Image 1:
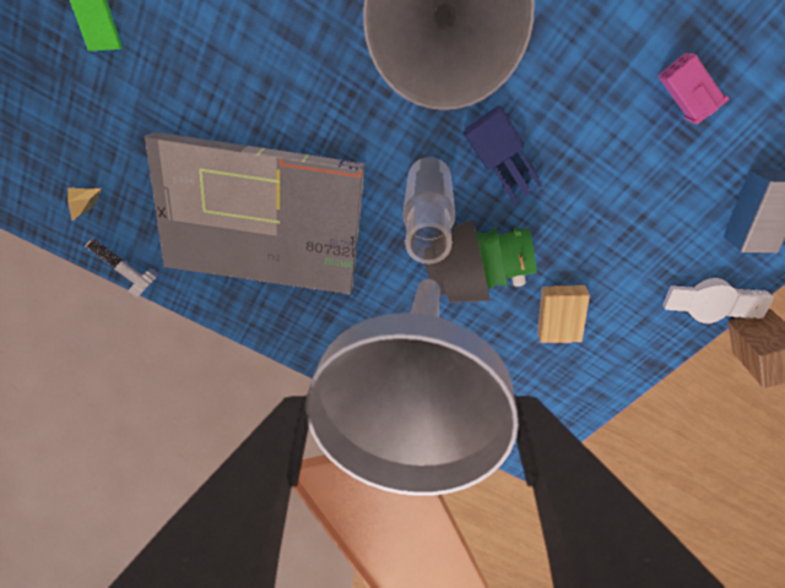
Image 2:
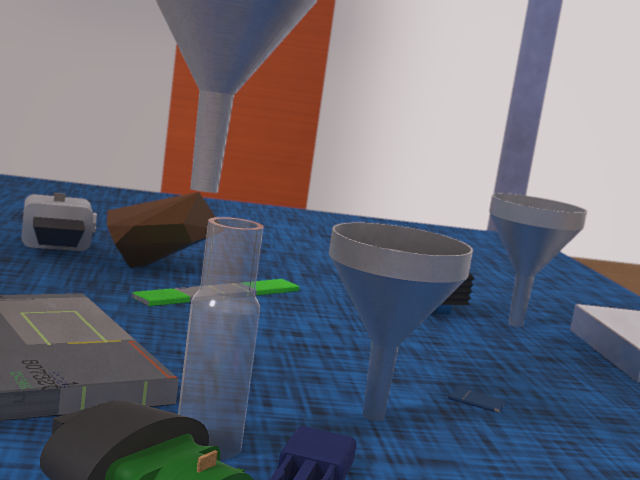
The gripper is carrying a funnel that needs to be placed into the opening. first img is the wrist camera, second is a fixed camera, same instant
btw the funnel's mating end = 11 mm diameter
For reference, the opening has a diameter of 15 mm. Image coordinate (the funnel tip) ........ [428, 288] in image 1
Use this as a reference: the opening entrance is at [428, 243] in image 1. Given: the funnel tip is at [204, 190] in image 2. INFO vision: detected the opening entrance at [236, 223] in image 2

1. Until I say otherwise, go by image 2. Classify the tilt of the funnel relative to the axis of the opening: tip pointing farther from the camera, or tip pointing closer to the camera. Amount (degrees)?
Closer, 5°
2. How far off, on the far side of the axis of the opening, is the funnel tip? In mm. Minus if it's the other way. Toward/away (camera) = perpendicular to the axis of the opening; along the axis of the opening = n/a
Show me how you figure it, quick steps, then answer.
Image 2: tip at [204, 190], opening at [236, 223]
Image 1: tip at [428, 288], opening at [428, 243]
Let g be the gap along the axis, d the offset away from image 2's camera, and s the offset to the right in image 2
s ≈ -11.7 mm
In image 2 it looks 9.2 mm out along the axis: 0.98 g + 0.19 d = 9.2
In image 1 it looks 0.3 mm across the axis (right is positive): -0.81 d + 0.59 s = 0.3
Solving: g = 11.1 mm, d = -8.9 mm
Answer: -8.9
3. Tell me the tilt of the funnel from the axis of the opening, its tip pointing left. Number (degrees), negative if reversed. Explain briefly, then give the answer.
Tip at [204, 190]
50 mm back along its center line: [224, 34]
If it were straight, that would be at [222, 32]
The difference has a component of 1.7 px right
At about 3.22 px/mm, that's 1.7 / 3.22 = 0.5 mm
Its rear end leans asin(0.5 / 50) = 1° that way, so its tip points left
Answer: 1
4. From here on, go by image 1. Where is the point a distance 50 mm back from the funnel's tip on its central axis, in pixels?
[417, 365]
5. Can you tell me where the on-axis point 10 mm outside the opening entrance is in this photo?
[428, 255]
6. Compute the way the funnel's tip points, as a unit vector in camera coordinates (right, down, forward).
[0.12, -0.47, 0.87]
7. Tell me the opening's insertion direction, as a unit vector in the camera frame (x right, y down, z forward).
[0.06, -0.53, 0.85]
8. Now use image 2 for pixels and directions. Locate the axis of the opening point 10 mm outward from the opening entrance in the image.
[239, 194]
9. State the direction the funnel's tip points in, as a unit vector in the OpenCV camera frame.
[-0.14, 0.98, 0.11]
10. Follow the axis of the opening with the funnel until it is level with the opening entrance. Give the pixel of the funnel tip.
[200, 224]
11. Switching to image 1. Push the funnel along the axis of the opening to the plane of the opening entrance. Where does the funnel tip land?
[428, 275]
